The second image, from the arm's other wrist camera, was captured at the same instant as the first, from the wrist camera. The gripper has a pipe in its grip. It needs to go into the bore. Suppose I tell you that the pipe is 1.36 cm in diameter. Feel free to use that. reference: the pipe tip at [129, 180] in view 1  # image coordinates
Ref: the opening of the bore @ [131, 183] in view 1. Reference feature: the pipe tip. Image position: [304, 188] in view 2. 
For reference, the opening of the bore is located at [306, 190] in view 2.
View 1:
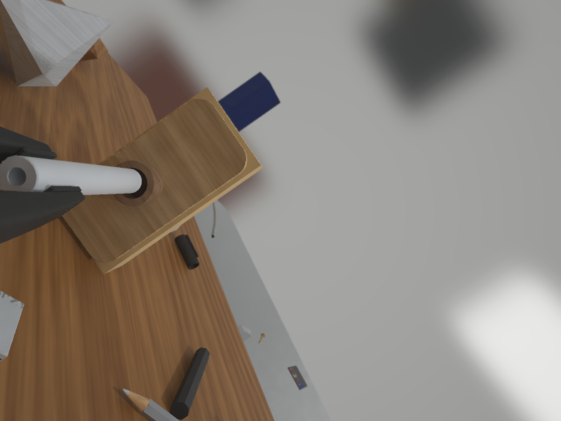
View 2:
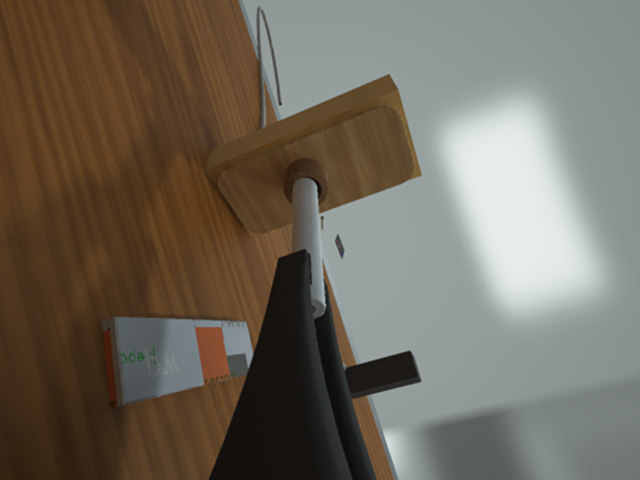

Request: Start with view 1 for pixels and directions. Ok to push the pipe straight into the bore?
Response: Yes. It's lined up and straight, so slide it straight in.
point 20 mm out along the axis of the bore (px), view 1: [115, 182]
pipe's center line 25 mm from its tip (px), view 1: [108, 180]
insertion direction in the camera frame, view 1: [0.01, -0.06, 1.00]
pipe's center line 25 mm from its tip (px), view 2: [305, 214]
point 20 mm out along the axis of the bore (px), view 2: [307, 211]
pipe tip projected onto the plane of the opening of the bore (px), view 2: [304, 188]
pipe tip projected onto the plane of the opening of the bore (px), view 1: [129, 181]
